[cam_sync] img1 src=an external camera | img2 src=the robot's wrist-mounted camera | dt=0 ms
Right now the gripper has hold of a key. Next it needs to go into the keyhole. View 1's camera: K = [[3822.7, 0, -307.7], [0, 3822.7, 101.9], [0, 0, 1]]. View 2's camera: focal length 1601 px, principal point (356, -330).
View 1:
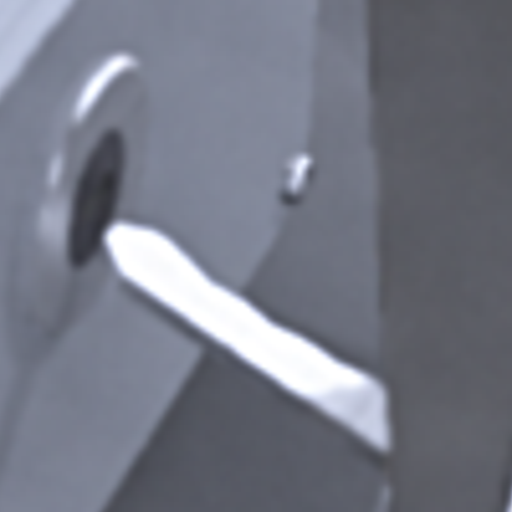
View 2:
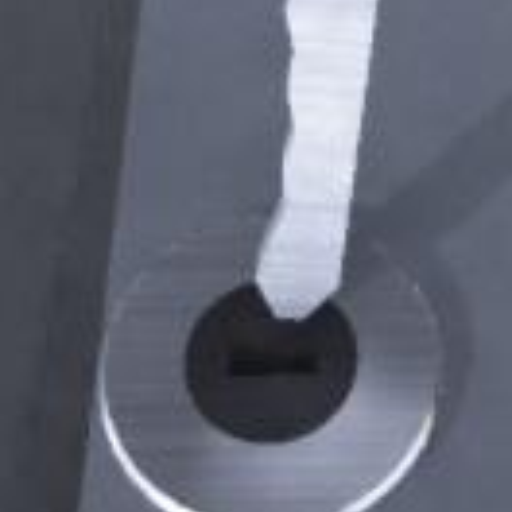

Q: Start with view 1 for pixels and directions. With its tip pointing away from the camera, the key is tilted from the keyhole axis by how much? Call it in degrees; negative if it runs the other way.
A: -7

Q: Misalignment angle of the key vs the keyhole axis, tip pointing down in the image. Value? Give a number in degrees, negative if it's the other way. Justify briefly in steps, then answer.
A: Tip at (108, 240)
20 mm back along its center line: (307, 376)
If it were straight, that would be at (335, 305)
The difference has a component of 76.7 px down in the image
At about 12.26 px/mm, that's 76.7 / 12.26 = 6.3 mm
Its rear end leans asin(6.3 / 20) = 18° that way, so its tip points up in the image
Answer: -18

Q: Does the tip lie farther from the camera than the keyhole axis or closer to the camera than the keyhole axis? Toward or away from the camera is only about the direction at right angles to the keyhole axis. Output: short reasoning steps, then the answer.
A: View 1: tip at (108, 240), keyhole at (95, 199)
View 2: tip at (289, 307), keyhole at (271, 358)
Let g be the gap along the axis, d the offset away from view 1's camera, and s the offset downward in view 1
s ≈ 3.0 mm
In view 1 it looks 1.9 mm out along the axis: 0.95 g + 0.3 d = 1.9
In view 2 it looks 1.5 mm across the axis (right is positive): -0.7 d + 0.71 s = 1.5
Solving: g = 1.7 mm, d = 0.9 mm
Answer: farther
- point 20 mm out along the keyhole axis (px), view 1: (323, 263)
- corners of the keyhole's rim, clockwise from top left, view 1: (111, 165), (110, 188), (80, 232), (80, 209)
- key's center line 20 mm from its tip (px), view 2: (320, 62)
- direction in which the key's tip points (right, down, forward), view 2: [-0.12, 0.94, 0.31]
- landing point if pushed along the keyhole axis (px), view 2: (290, 320)
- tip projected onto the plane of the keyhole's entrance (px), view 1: (89, 234)

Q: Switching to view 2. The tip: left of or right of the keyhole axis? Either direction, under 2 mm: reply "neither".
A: neither

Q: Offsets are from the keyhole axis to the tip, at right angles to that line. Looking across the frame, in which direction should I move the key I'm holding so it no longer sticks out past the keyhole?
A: To the left.
